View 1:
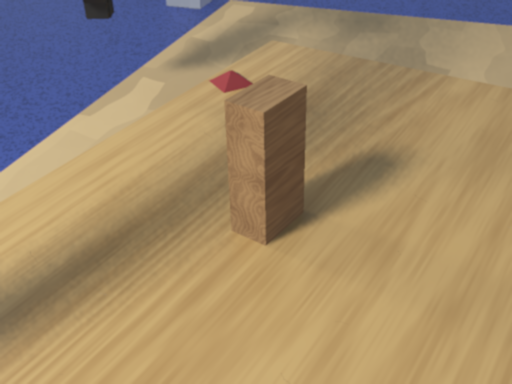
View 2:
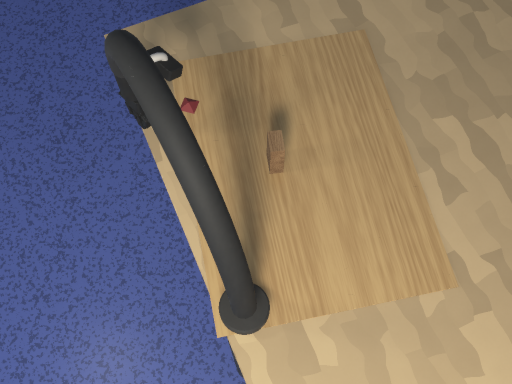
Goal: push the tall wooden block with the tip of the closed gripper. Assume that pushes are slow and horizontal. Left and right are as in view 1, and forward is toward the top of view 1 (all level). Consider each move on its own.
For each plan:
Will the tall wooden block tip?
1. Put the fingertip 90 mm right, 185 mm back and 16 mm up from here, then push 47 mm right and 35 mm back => Yes
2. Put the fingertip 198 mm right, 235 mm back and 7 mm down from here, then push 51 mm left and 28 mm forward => Yes
